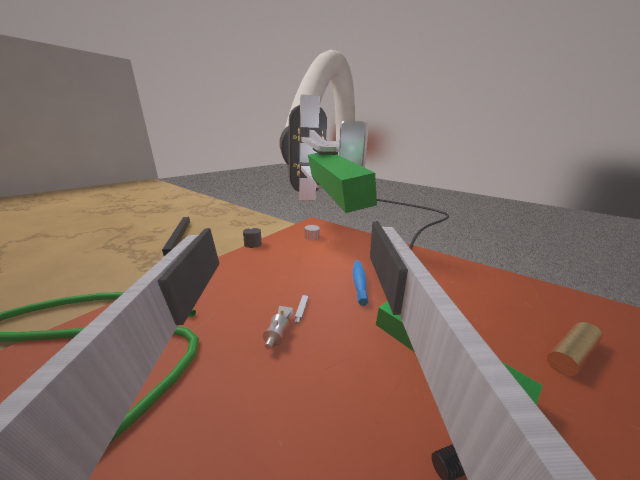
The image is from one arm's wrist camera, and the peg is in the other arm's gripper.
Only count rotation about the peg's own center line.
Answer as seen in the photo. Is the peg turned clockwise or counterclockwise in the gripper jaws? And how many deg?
counterclockwise, 12.8°
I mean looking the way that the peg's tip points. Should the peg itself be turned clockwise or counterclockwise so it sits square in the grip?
counterclockwise
